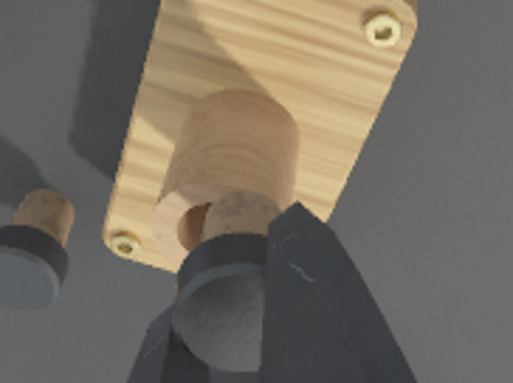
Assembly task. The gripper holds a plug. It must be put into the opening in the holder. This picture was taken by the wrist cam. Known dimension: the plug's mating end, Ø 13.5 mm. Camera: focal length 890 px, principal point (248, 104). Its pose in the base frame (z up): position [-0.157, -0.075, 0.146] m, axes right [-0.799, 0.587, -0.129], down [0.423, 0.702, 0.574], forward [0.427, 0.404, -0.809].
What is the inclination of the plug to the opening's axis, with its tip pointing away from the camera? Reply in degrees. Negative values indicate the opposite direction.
8.6
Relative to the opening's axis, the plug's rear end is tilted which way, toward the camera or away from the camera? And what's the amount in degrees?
Toward, 8.6 degrees
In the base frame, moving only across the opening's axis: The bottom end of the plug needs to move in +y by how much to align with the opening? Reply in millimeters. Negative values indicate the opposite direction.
1
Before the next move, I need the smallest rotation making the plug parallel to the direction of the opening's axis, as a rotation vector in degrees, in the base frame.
[-2, 10, 0]
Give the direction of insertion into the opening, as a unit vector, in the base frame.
[0.00, 0.00, -1.00]
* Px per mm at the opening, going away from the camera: 4.5
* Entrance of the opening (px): (218, 235)
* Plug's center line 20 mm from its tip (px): (242, 308)
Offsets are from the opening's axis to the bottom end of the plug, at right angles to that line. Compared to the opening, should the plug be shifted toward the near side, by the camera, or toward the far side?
Toward the far side, 5 mm.
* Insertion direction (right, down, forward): [0.13, -0.57, 0.81]
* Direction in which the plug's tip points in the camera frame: [0.01, -0.47, 0.88]
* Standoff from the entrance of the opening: 1 mm
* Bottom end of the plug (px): (244, 222)
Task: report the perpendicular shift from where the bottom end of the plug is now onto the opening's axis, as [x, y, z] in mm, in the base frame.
[6.0, 1.0, 0.0]
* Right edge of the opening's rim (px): (260, 244)
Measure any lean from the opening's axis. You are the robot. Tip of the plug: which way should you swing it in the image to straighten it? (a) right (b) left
a
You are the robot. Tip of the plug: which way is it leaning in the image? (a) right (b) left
b
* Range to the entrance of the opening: 14.4 cm
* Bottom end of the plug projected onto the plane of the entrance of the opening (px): (245, 217)
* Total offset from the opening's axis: 6 mm
